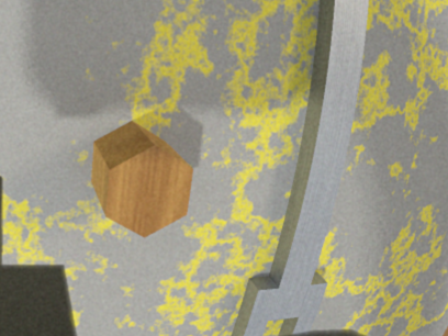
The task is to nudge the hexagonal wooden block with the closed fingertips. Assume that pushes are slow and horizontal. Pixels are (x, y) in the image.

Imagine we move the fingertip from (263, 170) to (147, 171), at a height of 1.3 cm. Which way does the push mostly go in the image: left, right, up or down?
left

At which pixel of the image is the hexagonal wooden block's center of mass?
(138, 176)

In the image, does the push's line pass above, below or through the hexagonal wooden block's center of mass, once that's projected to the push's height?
Through it

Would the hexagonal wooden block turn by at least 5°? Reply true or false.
false
